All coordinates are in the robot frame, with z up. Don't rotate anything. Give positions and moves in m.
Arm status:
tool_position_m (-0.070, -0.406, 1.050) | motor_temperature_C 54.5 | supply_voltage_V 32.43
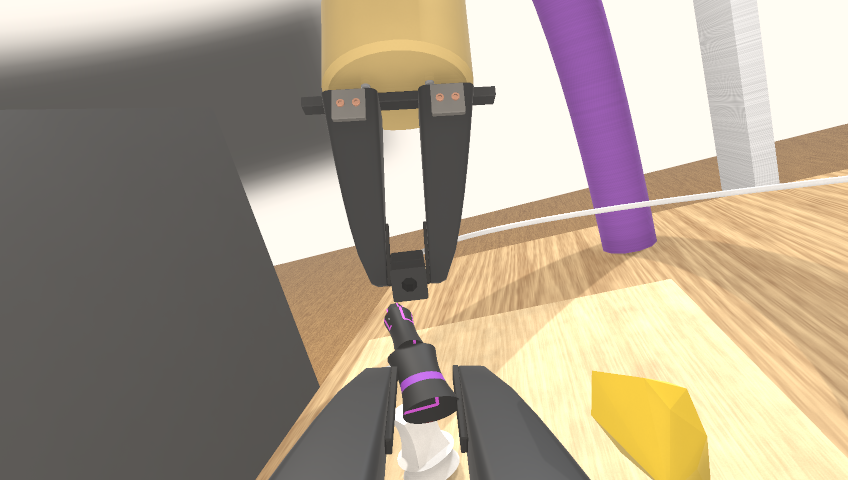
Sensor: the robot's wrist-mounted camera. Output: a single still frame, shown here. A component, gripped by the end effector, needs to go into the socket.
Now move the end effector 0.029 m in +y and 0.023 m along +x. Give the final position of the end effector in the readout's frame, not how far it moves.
(-0.047, -0.377, 1.050)
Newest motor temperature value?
54.5 C
